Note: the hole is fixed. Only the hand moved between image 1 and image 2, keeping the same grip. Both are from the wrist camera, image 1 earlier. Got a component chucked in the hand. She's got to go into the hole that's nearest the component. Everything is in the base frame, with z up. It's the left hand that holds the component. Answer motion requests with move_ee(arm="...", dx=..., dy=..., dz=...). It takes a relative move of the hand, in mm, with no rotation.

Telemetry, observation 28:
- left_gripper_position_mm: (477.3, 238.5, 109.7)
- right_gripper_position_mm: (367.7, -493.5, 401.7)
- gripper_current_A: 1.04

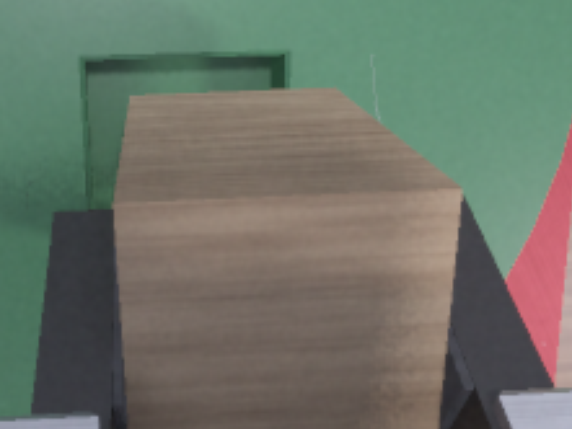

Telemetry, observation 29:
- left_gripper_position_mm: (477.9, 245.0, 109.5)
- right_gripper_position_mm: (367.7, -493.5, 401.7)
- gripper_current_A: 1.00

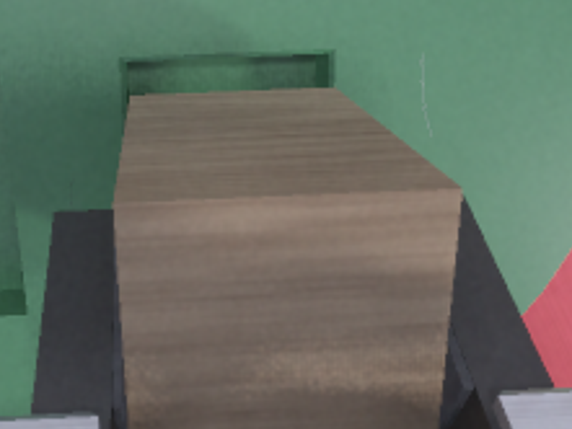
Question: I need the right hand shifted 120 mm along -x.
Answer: move_ee(arm="right", dx=-120.0, dy=0.0, dz=0.0)

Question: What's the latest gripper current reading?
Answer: 1.00 A
